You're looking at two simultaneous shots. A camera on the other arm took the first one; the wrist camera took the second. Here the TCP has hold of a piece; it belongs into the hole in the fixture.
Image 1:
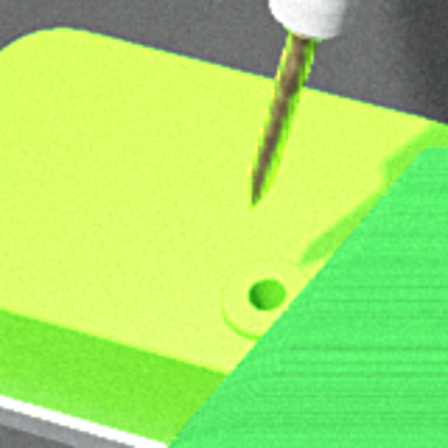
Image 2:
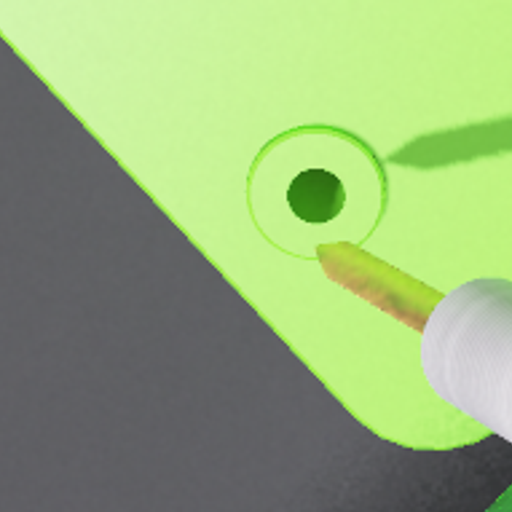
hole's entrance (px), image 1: (266, 294)
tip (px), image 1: (251, 209)
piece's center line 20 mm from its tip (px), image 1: (288, 88)
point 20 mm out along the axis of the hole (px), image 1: (253, 208)
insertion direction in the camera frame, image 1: [-0.03, 0.64, 0.77]
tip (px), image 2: (317, 247)
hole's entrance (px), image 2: (316, 196)
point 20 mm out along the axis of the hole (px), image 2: (318, 258)
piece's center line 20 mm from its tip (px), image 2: (417, 305)
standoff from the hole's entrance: 19 mm
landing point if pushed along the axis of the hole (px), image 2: (315, 189)
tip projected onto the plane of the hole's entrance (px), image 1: (264, 291)

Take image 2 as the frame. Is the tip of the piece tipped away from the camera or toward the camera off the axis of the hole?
away

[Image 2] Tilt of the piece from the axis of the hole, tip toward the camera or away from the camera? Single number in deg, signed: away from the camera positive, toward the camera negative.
2.3

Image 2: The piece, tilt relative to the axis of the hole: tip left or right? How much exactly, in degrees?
21.7 degrees left

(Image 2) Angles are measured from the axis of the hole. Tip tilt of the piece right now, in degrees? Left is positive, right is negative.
+21.7°

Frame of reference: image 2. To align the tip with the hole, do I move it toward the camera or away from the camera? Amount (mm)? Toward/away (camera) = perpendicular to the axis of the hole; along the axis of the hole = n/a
1 mm away

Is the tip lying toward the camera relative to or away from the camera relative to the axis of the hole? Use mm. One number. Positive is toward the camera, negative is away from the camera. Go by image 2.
1
